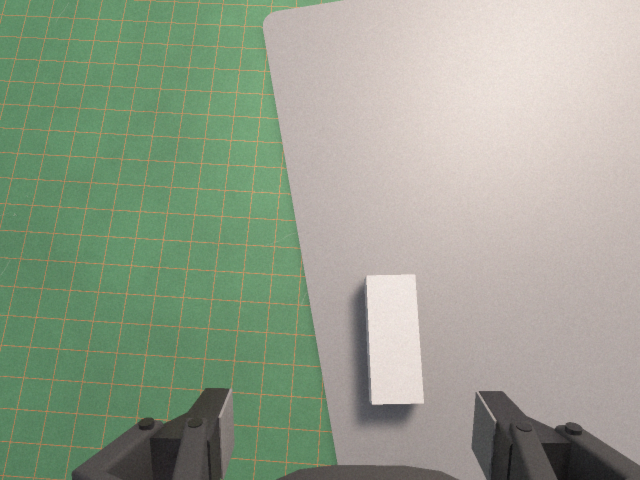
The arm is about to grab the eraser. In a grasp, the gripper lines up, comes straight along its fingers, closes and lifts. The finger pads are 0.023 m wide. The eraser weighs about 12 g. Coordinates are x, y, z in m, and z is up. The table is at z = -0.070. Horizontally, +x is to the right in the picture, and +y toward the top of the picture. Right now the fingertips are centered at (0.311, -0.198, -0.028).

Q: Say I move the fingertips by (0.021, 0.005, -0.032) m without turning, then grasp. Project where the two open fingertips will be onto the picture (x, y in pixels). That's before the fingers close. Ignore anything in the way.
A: (296, 393) and (497, 395)

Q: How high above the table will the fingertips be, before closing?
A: 0.010 m

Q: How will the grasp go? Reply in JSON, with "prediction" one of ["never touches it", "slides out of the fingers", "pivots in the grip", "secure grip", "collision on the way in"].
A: {"prediction": "secure grip"}

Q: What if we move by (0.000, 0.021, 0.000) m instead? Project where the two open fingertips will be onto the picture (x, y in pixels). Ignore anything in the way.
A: (236, 358) and (469, 361)

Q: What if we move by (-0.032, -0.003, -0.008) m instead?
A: (155, 422) and (384, 424)

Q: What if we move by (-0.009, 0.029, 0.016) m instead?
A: (202, 334) and (455, 336)

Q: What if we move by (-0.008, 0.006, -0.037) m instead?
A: (232, 390) and (427, 392)
